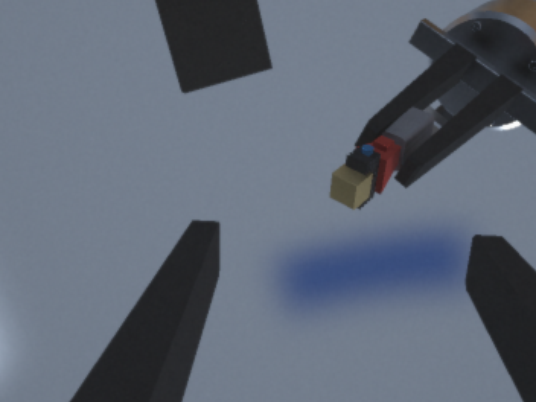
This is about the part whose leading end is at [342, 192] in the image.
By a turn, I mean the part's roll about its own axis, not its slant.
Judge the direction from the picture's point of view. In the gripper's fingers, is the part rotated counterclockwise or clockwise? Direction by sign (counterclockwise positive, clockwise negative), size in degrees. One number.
19
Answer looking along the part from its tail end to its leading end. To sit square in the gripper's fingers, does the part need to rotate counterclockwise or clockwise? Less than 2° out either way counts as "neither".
counterclockwise
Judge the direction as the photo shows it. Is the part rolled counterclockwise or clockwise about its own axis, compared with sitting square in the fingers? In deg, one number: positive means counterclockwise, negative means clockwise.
19
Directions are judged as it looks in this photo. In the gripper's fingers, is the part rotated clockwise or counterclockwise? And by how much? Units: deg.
counterclockwise, 19°
